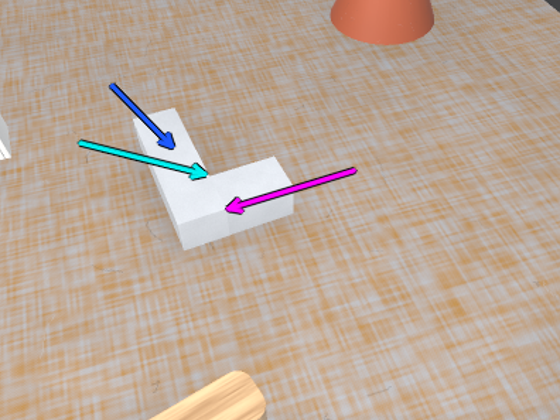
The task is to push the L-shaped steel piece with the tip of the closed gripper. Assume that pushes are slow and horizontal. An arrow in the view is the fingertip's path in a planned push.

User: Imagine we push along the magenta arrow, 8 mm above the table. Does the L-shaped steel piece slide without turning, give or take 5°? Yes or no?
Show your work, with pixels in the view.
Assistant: The push goes from (353, 170) to (228, 208).
In the view, it goes mostly left.
The center of mass is at (200, 180).
The push's line passes below the center of mass.
Pushing left, below the center of mass, turns it clockwise.
Answer: No
